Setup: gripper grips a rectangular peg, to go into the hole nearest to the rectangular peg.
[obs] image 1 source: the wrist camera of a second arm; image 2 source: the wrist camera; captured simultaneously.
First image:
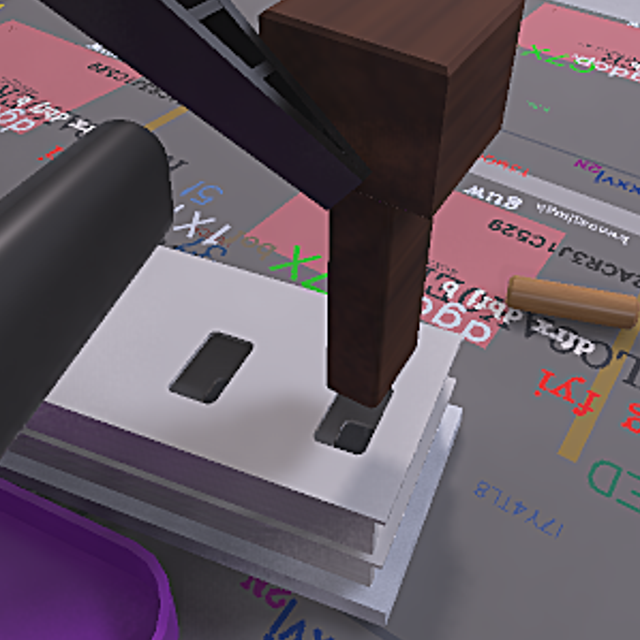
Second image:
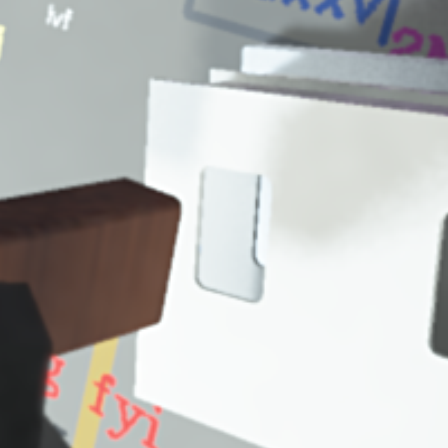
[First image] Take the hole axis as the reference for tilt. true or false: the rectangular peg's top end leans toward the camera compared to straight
true

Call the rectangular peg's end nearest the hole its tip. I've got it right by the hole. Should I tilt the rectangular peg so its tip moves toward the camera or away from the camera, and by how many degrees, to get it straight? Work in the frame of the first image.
Tip toward the camera, 2.7°

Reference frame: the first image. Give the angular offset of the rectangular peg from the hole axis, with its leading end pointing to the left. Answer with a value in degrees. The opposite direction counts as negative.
0.9

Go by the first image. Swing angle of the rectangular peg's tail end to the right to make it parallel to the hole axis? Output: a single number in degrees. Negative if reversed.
-0.9

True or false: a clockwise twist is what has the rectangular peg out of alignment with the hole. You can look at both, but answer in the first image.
True

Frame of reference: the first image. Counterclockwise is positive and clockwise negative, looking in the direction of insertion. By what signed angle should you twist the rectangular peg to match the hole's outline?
+6.8°

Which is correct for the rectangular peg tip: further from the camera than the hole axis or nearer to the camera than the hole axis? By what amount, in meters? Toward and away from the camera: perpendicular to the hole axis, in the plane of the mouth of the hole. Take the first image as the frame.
Nearer, 0.0017 m

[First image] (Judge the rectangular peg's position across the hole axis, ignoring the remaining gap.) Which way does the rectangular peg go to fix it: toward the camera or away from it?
Away from the camera, 1.7 mm.

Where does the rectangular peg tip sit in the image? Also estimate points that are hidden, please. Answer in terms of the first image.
x=373, y=366

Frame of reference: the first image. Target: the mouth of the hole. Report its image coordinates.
x=354, y=412

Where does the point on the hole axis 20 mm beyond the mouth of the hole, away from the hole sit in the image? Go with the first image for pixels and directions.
x=356, y=365

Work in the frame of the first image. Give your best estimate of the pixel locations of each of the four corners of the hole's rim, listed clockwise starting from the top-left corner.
x=347, y=372, x=395, y=387, x=362, y=457, x=310, y=439

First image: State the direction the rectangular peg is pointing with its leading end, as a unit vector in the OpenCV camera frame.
[-0.09, 0.76, 0.64]

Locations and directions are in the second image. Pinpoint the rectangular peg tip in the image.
x=142, y=250

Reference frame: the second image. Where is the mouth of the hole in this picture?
x=231, y=234

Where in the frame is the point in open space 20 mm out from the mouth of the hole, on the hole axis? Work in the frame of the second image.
x=170, y=254

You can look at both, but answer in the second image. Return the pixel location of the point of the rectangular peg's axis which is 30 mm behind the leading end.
x=29, y=277

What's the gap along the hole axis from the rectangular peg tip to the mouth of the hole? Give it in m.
0.0218 m

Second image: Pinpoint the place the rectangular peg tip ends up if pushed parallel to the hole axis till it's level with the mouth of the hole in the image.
x=209, y=228

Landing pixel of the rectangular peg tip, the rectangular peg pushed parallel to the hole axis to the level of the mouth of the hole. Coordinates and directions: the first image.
x=370, y=417
